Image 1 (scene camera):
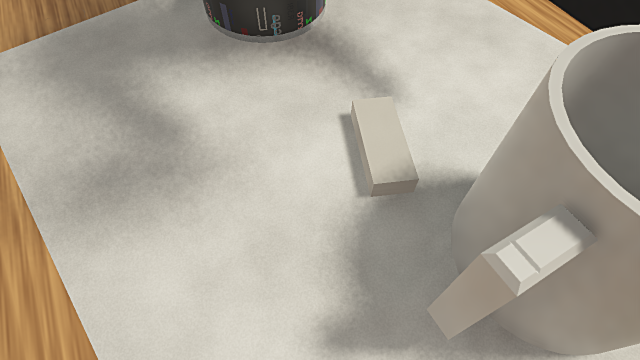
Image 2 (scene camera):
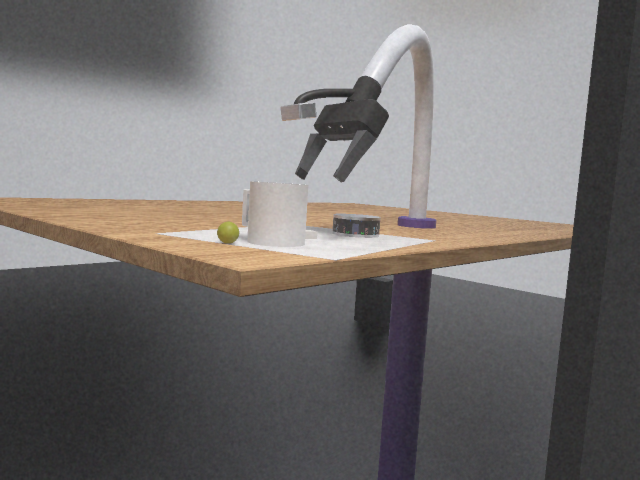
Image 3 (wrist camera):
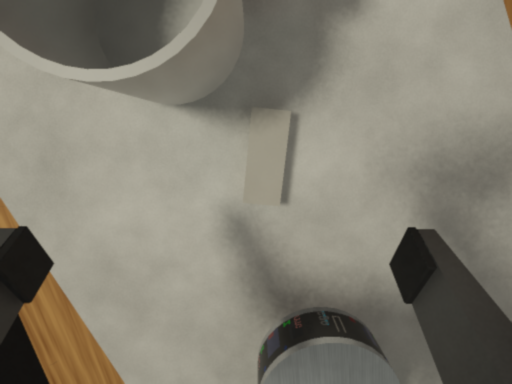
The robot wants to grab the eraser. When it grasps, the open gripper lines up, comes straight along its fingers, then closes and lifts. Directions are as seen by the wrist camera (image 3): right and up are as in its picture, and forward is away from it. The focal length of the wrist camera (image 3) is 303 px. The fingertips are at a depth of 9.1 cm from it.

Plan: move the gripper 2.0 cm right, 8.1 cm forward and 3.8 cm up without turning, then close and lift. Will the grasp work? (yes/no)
yes

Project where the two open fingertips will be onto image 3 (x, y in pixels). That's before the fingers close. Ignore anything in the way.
[178, 151] and [365, 152]

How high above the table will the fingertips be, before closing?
1.1 cm

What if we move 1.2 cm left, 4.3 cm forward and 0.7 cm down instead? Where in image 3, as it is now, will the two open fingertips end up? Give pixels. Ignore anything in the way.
[82, 243] and [324, 243]

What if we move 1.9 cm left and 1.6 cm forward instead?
[19, 237] and [322, 238]
